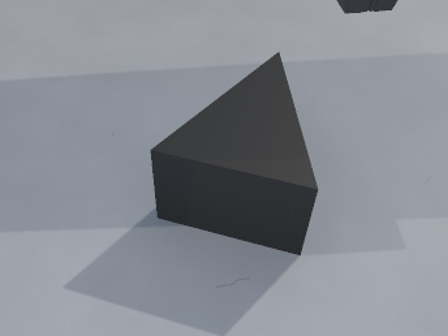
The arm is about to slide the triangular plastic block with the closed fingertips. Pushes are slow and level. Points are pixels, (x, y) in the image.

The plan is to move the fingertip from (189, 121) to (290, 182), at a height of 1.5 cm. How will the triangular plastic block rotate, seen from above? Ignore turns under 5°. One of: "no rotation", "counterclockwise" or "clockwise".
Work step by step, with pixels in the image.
In the image, it goes mostly right.
The center of mass is at (246, 160). Projected to the push's height, it's at (245, 167).
The push's line passes above the center of mass.
Pushing right, above the center of mass, turns it clockwise.
Answer: clockwise
